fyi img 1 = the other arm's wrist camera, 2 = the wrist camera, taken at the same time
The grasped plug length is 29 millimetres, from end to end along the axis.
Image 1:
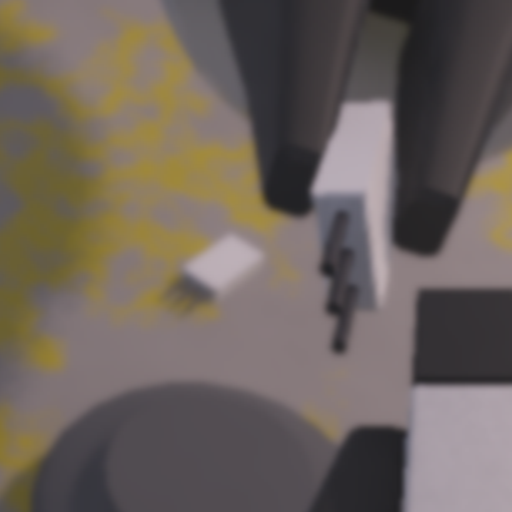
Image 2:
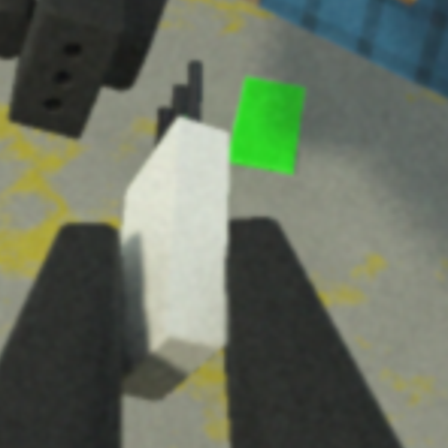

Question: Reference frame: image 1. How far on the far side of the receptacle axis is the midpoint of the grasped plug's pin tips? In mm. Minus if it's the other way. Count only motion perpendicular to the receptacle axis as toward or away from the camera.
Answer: -2.6
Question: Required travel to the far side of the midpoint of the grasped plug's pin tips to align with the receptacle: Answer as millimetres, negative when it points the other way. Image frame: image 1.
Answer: 2.6
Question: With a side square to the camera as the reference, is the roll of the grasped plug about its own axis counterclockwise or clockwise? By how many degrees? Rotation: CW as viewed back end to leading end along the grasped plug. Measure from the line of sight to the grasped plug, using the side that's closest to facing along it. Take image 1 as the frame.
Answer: clockwise, 19°
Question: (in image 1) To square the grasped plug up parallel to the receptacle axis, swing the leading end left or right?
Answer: right
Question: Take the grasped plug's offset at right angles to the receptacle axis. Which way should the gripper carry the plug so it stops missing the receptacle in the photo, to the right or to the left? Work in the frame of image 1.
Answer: It should carry it to the right.
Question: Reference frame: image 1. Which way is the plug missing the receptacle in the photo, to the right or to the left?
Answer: It's missing it to the left.
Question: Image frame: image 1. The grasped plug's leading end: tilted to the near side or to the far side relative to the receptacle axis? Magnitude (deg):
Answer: near side, 9°
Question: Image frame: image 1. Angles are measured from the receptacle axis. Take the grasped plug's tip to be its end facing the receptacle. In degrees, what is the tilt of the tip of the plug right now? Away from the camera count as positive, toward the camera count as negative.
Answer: -9°
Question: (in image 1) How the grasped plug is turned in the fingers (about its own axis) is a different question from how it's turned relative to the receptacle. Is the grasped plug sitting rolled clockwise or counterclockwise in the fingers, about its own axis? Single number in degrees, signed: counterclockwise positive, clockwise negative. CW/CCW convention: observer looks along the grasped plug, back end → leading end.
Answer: -25
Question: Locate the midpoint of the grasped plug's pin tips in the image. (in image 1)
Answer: [333, 309]
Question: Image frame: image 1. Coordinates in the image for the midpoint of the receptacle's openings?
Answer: [468, 356]
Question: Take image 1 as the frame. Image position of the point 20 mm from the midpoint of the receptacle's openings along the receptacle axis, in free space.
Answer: [468, 206]
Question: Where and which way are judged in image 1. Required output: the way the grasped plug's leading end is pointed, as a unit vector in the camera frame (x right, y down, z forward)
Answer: [-0.02, 0.37, -0.93]
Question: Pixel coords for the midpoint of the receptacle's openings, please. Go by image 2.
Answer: [63, 79]
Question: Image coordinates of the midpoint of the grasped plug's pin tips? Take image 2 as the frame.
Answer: [179, 88]
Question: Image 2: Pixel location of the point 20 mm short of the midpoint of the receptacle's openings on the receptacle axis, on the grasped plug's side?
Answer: [47, 238]
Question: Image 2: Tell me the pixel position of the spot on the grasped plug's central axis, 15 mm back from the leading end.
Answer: [172, 220]
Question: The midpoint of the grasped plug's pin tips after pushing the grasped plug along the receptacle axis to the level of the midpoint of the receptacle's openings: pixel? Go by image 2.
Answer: [179, 79]
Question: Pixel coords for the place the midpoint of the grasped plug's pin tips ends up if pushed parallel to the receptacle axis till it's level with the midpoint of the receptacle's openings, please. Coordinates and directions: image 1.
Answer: [331, 320]
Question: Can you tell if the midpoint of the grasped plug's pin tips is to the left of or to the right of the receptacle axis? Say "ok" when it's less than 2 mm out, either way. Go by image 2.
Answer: right
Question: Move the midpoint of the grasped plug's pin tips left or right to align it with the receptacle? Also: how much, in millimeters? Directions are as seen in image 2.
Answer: left, 10.9 mm
